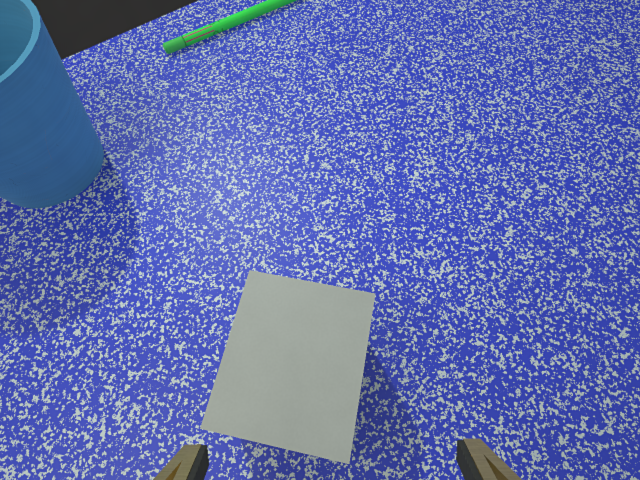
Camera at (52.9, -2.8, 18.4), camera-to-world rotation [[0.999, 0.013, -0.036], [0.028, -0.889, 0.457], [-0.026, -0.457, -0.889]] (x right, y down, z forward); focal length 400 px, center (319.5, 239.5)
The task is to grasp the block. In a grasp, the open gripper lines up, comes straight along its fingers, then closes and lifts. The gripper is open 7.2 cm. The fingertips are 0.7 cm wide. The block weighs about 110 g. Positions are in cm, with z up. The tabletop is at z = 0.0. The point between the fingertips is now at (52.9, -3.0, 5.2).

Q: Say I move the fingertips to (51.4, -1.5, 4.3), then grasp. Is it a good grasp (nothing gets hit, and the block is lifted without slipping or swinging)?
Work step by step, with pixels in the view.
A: Open fingertips: (181, 401) and (398, 396)
Their height above the table: 4.3 cm
Way in: clear.
The fingers overlap it by 1.9 cm from their tips.
Width at the pads: 4.7 cm
Once gripped, the pads press on it about 5° from head-on.
Weight: about 110 g
Center of mass: (299, 370)
The pads can hold that.
Answer: Yes

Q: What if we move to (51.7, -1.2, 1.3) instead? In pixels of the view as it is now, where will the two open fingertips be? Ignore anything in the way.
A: (212, 401) and (391, 397)

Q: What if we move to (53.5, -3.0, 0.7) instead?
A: (256, 452) and (441, 448)
